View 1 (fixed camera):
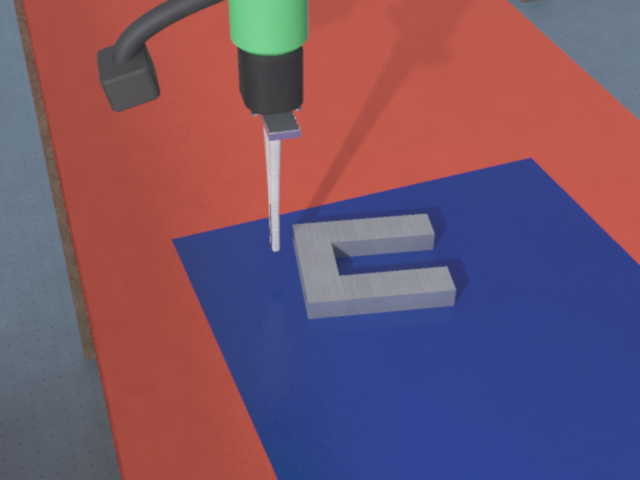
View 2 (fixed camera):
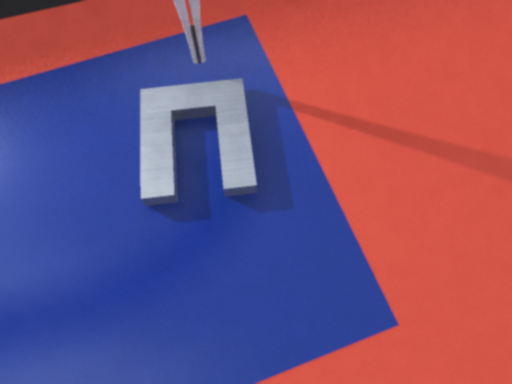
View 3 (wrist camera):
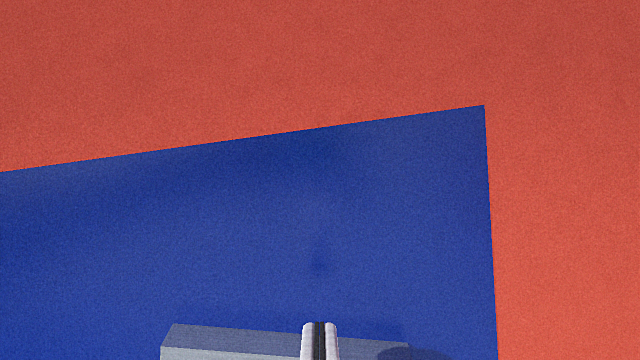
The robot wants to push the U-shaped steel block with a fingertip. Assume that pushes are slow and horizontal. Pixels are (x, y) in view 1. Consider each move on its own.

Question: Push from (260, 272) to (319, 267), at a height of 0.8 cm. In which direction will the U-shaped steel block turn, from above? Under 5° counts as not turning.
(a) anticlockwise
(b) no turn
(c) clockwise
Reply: b

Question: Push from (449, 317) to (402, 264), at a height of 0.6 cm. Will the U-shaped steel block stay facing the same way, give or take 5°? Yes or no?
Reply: No

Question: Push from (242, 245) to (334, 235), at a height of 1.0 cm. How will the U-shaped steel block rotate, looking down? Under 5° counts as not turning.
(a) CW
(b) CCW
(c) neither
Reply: a
